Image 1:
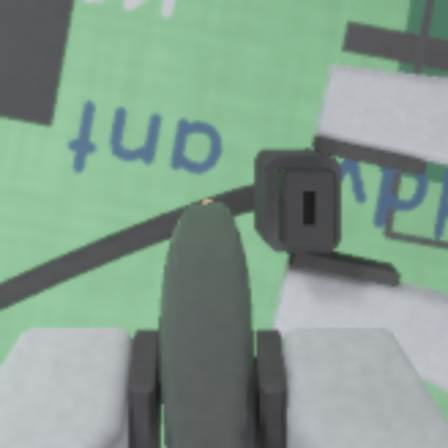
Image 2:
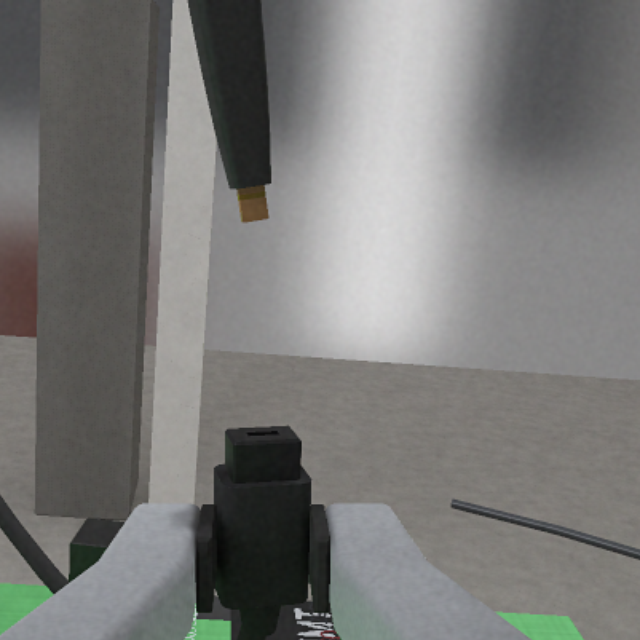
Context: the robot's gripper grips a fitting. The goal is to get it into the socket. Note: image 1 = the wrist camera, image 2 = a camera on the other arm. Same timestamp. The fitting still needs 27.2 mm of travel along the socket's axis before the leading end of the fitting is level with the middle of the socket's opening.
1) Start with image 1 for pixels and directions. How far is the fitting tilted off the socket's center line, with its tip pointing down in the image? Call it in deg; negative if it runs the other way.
-8
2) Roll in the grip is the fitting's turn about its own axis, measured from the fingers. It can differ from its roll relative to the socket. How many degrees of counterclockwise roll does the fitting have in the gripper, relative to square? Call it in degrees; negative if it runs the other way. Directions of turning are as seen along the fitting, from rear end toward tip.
3
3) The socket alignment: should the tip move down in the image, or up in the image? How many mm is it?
1.6 mm down
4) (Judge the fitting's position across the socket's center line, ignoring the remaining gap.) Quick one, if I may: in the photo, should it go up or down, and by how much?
Down, 1.6 mm
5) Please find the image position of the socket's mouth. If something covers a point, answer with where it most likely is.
[309, 208]
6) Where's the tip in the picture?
[207, 216]
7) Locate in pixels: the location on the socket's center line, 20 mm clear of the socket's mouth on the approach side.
[330, 223]
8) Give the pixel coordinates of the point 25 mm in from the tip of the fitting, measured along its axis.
[207, 277]
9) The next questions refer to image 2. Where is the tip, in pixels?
[255, 220]
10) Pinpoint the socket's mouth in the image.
[262, 433]
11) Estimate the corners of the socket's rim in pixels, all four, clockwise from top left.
[246, 432], [277, 431], [279, 434], [248, 436]
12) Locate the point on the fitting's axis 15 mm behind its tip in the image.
[239, 111]
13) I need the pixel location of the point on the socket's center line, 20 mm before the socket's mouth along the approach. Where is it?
[265, 288]
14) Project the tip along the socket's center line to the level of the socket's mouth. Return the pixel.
[252, 403]
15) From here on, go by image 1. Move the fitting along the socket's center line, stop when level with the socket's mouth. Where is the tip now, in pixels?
[193, 196]
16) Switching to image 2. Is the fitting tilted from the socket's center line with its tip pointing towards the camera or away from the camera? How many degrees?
2 deg towards
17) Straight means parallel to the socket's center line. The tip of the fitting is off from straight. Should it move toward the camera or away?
away
